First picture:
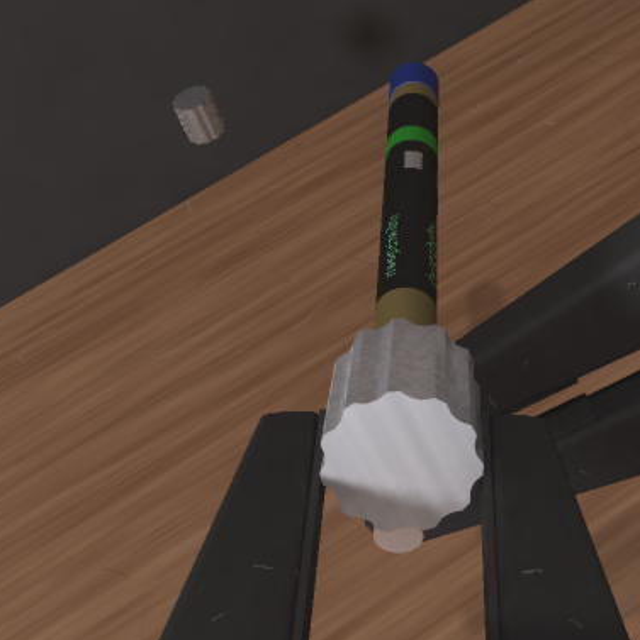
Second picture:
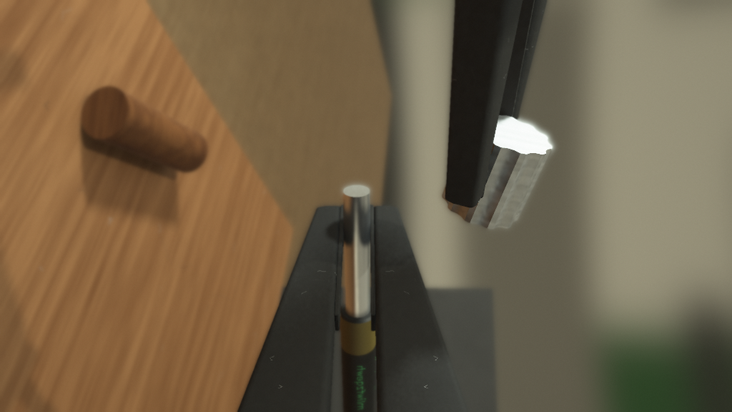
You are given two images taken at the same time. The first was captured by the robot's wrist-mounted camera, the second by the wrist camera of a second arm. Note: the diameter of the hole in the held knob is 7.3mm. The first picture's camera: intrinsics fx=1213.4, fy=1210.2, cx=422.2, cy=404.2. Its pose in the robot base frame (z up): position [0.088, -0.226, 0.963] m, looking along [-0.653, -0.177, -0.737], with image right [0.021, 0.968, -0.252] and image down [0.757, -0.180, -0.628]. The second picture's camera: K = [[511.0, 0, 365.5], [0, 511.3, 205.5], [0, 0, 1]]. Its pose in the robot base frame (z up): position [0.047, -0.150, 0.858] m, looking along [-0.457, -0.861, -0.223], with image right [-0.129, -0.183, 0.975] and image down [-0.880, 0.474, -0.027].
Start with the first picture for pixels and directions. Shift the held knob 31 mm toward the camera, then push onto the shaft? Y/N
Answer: No. That move goes the wrong way. Swing the held knob's tail end 14° away from the camera, pivoting on its leading end. Move the held knob 31 mm away from the camera. Then slide it straight on.

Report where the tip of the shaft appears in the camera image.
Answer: (398, 536)

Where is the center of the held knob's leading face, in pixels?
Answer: (405, 385)

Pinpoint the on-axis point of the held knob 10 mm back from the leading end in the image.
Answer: (403, 425)

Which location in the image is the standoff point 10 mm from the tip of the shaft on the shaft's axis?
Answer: (396, 592)

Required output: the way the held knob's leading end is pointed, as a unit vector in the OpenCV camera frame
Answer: [0.01, -0.47, 0.88]

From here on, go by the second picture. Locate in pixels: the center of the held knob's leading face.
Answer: (479, 205)

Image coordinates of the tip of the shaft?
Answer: (356, 190)

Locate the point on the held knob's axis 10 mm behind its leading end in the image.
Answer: (495, 167)

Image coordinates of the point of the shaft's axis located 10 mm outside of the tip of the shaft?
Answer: (356, 153)

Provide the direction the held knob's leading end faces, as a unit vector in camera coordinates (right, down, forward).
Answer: [-0.21, 0.80, 0.55]

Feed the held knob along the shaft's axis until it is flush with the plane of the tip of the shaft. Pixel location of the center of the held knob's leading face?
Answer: (477, 219)

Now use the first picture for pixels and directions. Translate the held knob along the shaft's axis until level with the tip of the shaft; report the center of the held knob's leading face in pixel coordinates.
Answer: (406, 364)

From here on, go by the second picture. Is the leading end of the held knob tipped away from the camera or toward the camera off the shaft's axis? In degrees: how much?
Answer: 4° away

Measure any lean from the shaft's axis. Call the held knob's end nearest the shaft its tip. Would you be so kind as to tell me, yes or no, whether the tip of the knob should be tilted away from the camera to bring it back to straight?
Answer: No
